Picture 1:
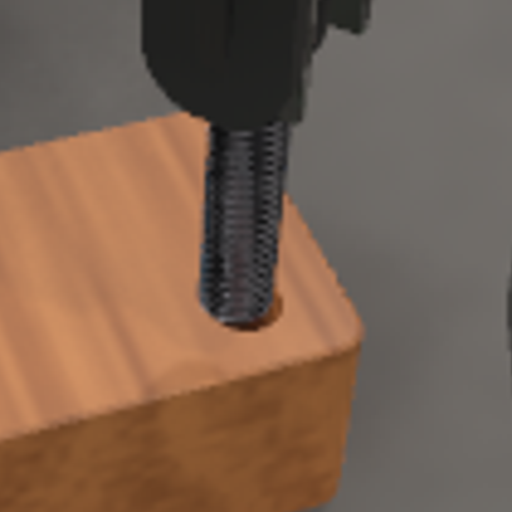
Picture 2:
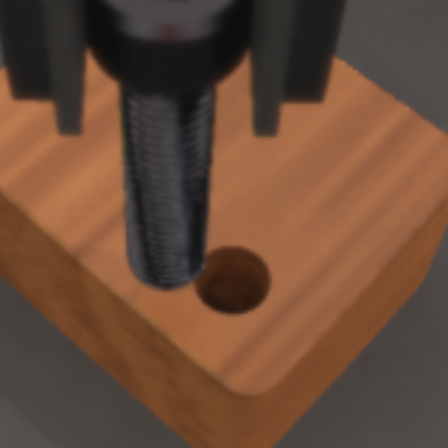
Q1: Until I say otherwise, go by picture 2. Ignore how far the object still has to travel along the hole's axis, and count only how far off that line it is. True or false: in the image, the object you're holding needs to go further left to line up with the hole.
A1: False
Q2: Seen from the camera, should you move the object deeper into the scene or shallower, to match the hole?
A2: Deeper
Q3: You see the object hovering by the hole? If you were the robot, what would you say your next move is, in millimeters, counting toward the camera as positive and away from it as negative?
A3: -2.6 mm
